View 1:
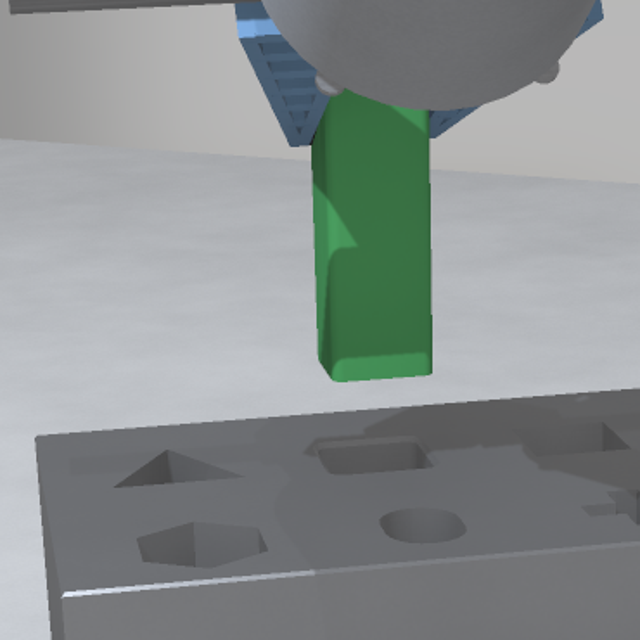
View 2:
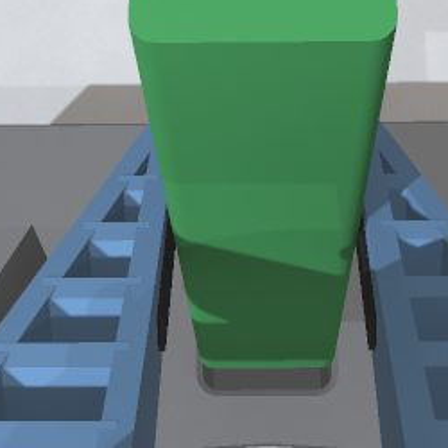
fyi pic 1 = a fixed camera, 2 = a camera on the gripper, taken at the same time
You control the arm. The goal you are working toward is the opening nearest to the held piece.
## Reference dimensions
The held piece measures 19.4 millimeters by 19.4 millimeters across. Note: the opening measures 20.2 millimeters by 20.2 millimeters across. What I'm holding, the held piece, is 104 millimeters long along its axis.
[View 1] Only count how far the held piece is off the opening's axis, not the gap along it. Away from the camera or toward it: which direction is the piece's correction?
Away from the camera.
